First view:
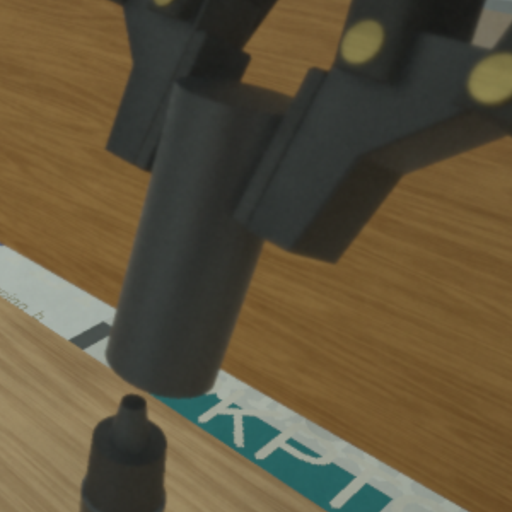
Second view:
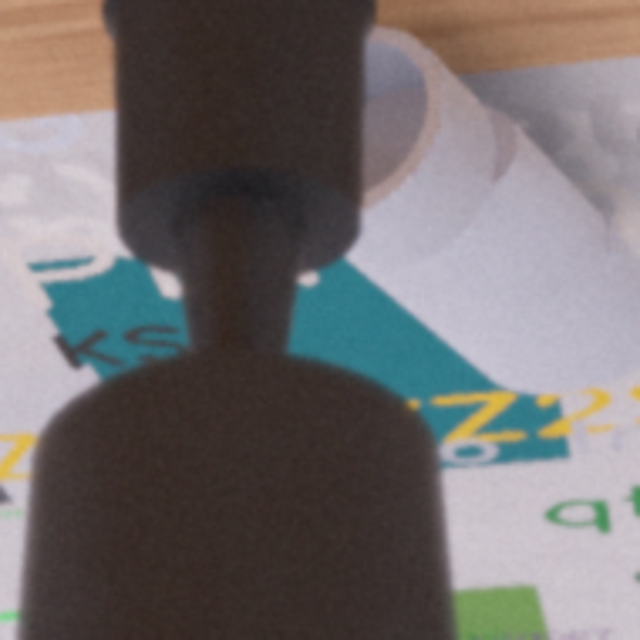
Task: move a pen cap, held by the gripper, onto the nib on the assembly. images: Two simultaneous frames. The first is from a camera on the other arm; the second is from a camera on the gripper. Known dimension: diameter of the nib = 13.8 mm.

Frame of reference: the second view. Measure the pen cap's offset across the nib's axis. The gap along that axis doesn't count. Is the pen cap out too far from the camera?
No

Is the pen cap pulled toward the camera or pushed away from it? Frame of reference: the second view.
pulled

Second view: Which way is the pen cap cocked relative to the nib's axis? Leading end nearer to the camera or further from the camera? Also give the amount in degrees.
Further, 10°

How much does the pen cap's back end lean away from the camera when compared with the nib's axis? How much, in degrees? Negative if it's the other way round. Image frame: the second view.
-10
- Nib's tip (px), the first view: [133, 402]
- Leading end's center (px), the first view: [159, 366]
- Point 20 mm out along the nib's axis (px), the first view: [145, 299]
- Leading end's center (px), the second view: [236, 466]
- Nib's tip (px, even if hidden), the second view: [238, 385]
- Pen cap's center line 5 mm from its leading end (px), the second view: [236, 575]
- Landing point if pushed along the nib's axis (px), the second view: [236, 344]
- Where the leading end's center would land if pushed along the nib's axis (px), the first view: [155, 392]

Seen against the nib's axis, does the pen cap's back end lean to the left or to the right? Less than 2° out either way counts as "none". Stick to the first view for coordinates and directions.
Right

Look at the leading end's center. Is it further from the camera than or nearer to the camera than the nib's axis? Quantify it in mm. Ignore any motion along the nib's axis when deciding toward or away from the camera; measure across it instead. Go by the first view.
Further, 3.1 mm
